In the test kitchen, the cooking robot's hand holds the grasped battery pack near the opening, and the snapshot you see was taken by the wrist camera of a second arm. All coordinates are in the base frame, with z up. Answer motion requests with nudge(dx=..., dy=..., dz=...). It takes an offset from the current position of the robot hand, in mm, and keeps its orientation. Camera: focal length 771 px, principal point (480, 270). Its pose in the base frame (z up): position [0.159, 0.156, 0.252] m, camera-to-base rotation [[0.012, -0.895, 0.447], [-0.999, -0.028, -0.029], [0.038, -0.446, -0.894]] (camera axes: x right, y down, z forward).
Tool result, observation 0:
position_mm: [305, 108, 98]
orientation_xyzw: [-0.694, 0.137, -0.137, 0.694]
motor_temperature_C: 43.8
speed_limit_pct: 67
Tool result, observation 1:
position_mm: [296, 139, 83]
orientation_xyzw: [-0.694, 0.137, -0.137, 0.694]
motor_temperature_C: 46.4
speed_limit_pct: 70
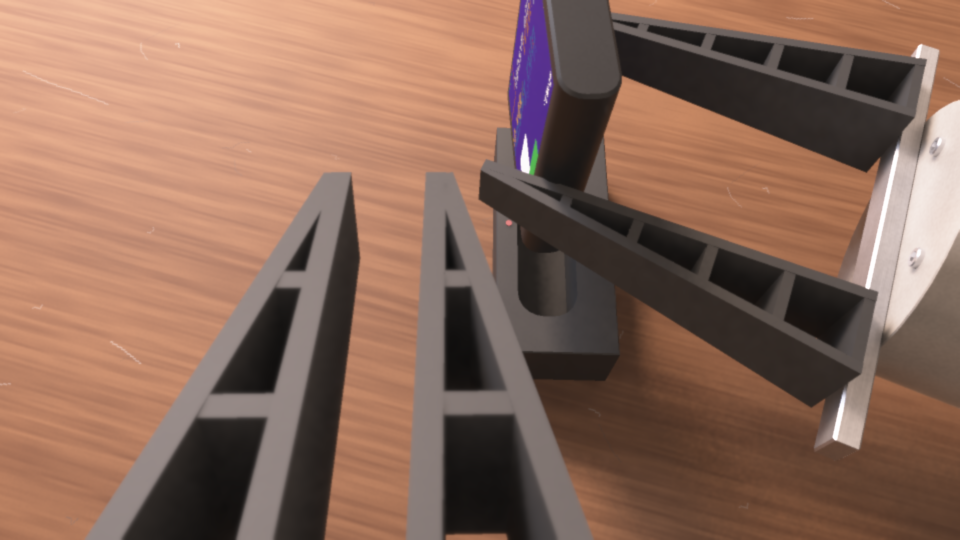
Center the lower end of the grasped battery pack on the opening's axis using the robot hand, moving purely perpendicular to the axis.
nudge(dx=-7, dy=-6, dz=0)

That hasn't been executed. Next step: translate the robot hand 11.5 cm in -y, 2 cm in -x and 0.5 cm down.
nudge(dx=-20, dy=-115, dz=-5)
